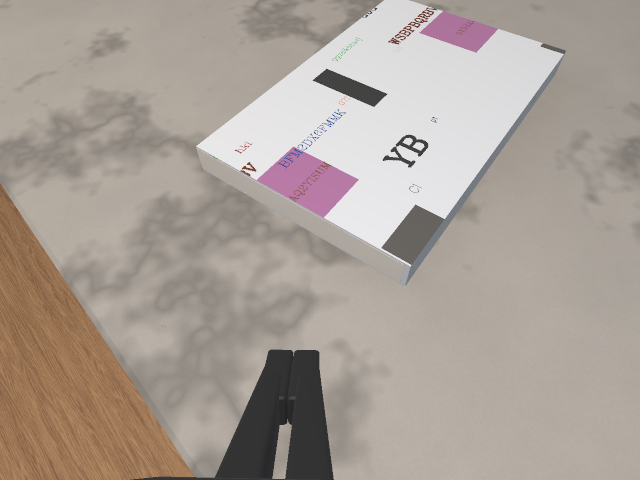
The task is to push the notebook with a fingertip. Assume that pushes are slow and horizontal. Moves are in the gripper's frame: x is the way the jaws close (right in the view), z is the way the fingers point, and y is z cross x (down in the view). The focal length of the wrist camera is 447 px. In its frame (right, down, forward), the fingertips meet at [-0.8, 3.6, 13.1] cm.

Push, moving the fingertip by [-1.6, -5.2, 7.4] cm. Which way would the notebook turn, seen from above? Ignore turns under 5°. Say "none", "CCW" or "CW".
CW

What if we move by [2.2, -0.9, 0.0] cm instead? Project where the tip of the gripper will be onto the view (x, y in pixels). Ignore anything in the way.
[369, 334]

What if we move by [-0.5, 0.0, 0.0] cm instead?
[275, 361]

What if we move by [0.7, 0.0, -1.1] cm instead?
[316, 385]
